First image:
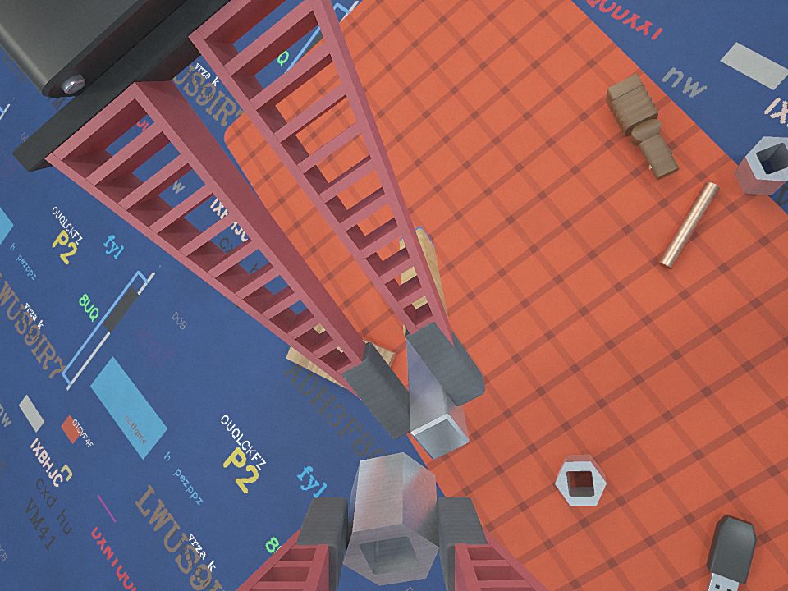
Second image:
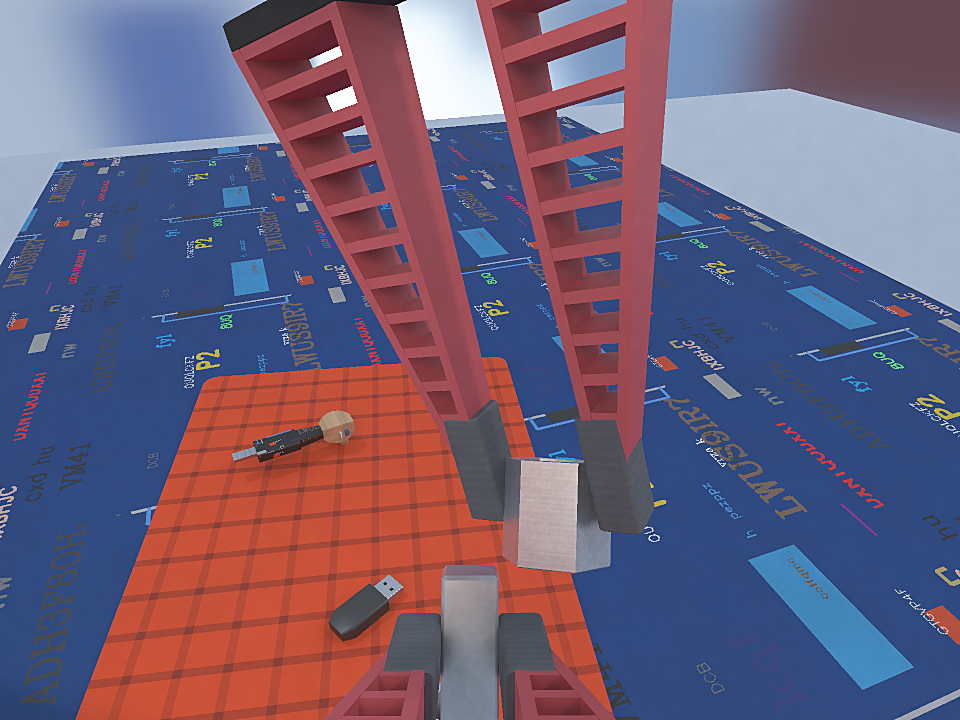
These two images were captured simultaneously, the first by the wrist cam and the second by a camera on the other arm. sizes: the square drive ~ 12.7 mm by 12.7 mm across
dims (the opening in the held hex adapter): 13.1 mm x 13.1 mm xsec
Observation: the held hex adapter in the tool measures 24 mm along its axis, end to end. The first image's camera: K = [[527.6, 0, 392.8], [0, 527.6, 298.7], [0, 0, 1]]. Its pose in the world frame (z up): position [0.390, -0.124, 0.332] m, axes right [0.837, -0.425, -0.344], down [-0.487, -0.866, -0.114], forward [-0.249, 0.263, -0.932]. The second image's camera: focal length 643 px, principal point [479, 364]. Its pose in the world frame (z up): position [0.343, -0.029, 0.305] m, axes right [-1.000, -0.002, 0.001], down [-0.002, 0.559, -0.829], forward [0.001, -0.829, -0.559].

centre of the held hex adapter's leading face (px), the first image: [392, 482]
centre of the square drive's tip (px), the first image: [440, 439]
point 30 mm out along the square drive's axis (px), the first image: [451, 528]
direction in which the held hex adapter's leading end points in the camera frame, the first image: [0.03, -0.48, 0.87]
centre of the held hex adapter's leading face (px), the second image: [554, 561]
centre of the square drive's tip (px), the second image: [470, 569]
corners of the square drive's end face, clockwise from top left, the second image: [447, 564], [492, 564], [494, 575], [445, 575]
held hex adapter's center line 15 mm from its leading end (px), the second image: [556, 498]
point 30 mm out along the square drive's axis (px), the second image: [470, 438]
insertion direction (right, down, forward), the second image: [0.00, 1.00, -0.10]
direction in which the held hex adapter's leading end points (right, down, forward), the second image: [-0.04, 0.99, -0.10]
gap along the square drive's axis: 1 mm
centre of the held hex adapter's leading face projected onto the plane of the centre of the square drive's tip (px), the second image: [554, 564]
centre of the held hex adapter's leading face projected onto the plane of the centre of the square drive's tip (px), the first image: [392, 480]
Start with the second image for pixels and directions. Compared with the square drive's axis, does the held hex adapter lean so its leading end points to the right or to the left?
left
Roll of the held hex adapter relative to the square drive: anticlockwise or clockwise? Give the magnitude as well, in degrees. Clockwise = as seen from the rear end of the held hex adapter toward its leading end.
17° clockwise
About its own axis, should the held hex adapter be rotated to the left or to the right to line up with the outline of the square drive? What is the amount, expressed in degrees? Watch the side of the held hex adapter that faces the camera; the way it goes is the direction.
17° right
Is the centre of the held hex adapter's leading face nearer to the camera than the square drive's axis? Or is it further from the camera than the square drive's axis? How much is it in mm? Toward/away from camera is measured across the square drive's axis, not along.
7 mm further
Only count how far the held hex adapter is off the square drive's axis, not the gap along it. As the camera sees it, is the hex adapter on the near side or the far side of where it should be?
the far side
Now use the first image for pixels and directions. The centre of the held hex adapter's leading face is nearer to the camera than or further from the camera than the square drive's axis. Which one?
further
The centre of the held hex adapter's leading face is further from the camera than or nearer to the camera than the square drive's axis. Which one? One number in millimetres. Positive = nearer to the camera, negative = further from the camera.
-15
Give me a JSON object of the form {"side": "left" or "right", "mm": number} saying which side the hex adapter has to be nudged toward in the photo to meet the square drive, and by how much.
{"side": "right", "mm": 15}
